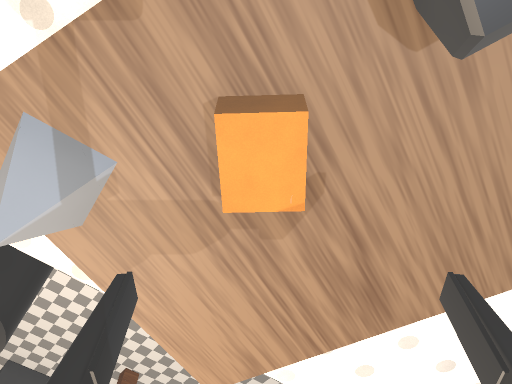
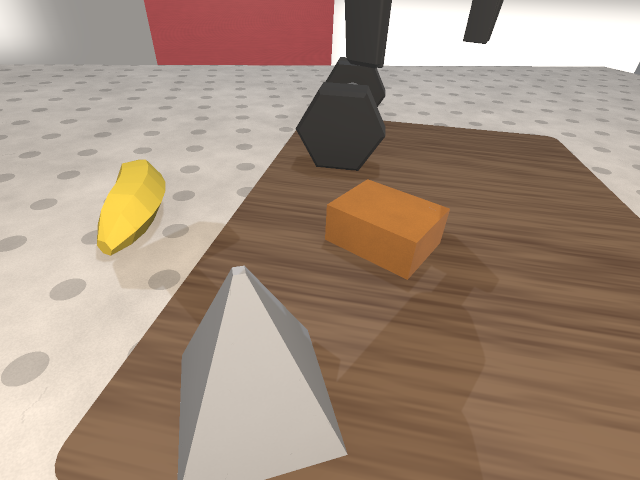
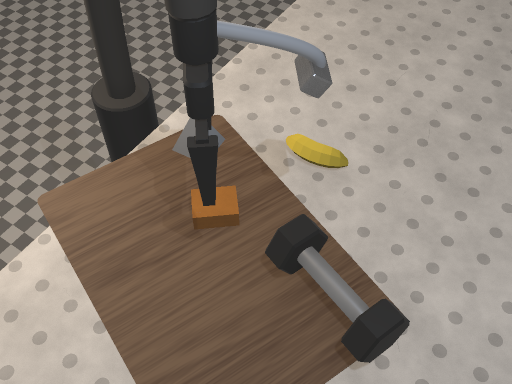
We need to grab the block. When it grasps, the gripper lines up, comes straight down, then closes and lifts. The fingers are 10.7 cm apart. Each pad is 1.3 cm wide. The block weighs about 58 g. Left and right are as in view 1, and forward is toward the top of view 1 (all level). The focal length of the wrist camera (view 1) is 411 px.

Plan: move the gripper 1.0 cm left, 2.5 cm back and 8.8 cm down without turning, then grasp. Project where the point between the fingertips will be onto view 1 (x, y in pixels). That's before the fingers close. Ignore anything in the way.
[259, 204]

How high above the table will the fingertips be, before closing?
1.7 cm

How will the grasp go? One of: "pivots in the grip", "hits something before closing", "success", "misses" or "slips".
success
